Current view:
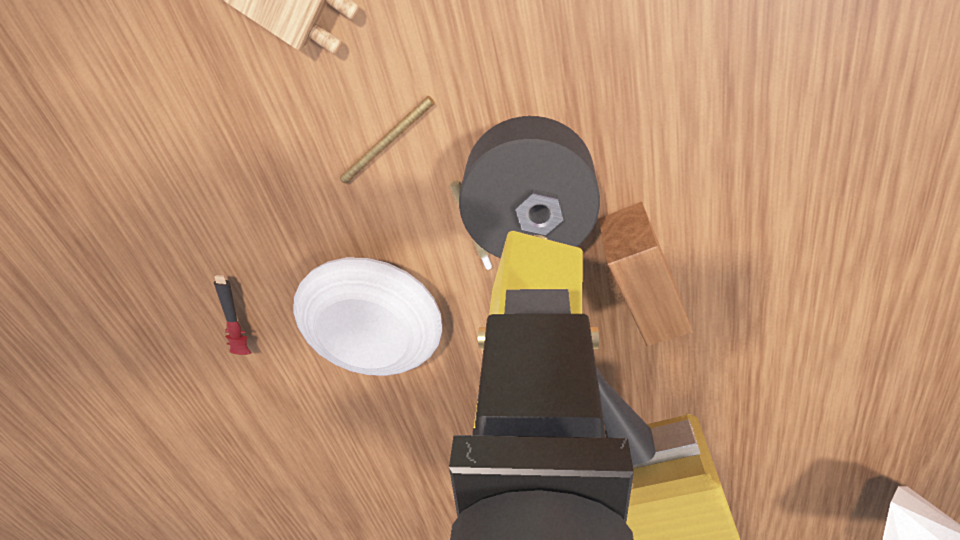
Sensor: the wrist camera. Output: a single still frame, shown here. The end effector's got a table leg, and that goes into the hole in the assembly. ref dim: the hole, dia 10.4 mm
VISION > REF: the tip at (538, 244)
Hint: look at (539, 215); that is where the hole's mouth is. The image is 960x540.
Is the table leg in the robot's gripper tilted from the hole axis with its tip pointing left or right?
Right

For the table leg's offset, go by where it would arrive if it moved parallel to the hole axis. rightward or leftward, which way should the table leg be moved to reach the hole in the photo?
rightward

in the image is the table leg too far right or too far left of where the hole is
too far left

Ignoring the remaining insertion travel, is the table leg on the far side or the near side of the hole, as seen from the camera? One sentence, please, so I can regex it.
It is on the near side.

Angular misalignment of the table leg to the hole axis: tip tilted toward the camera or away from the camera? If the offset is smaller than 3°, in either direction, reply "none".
Away

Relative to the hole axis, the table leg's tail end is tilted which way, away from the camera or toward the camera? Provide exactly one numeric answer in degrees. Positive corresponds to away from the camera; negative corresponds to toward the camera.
-6

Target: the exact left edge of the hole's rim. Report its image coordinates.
(528, 215)

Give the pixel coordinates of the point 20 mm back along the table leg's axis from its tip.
(536, 267)

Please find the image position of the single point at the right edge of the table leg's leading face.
(549, 244)

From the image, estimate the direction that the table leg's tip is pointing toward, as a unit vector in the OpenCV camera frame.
[0.13, -0.47, 0.87]

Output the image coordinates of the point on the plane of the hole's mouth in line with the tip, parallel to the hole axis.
(537, 210)
